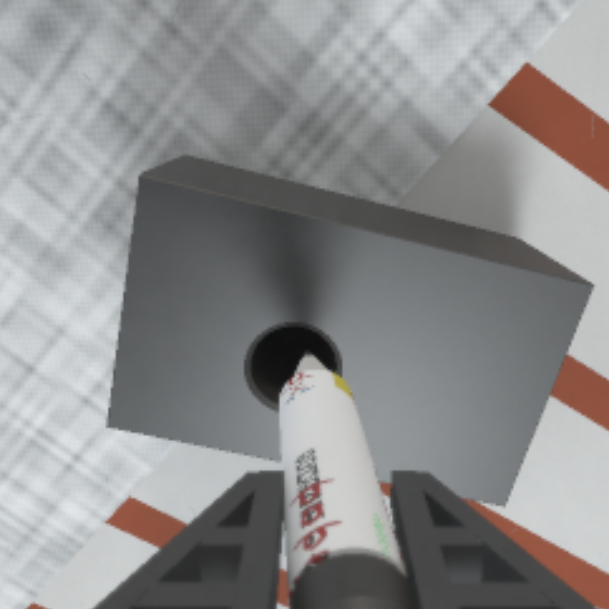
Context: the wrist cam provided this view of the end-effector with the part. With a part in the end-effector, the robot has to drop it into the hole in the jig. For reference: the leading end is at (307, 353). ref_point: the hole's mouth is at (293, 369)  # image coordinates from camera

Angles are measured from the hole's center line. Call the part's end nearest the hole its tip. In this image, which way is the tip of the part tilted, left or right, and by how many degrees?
Left, 3 degrees
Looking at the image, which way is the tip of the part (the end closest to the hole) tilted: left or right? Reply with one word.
left
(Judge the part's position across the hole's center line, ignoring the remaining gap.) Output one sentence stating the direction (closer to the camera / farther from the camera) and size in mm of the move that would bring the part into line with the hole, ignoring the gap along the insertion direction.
Move it 4.1 mm farther from the camera.
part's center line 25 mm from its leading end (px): (315, 400)
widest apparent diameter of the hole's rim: 87 px
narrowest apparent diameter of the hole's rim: 81 px
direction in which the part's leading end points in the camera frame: [-0.08, -0.40, 0.91]
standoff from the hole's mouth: 1.4 mm
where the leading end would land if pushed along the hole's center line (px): (307, 351)
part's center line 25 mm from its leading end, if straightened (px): (308, 400)
